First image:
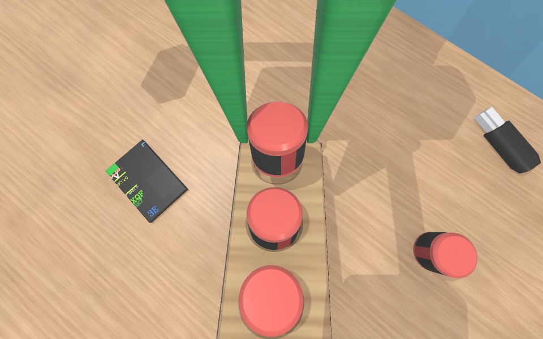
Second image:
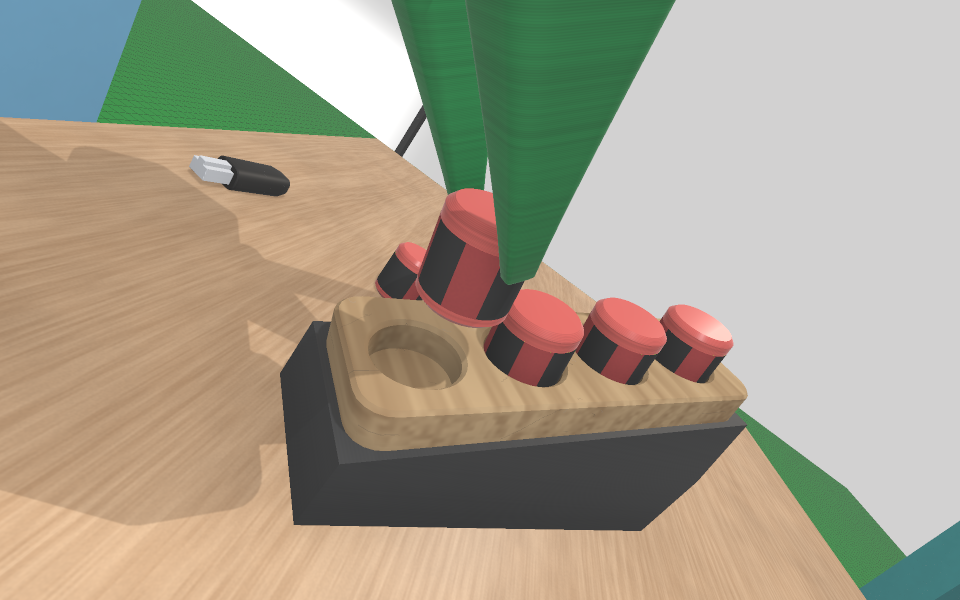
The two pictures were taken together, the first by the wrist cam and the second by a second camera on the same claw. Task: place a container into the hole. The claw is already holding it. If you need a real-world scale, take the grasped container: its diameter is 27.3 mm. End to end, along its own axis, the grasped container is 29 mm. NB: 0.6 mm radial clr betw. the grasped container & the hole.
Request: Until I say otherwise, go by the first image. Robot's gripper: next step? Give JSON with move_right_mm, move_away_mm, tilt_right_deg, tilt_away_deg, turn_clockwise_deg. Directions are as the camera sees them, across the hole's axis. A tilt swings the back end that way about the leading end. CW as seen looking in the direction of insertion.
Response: {"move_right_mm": -0.5, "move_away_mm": 7.5, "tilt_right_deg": 2, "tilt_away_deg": 1, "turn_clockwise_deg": 0}
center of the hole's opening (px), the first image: (276, 161)
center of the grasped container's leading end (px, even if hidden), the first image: (277, 155)
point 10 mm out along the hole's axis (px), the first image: (277, 152)
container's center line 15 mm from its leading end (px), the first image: (277, 140)
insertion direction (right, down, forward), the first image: [0.00, 0.47, 0.88]
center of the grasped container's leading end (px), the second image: (460, 301)
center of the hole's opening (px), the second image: (417, 351)
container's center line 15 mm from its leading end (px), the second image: (479, 256)
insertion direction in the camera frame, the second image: [-0.34, 0.81, 0.48]
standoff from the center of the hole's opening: 18.7 mm
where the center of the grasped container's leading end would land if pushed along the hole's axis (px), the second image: (440, 351)
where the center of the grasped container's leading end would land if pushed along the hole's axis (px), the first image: (277, 172)
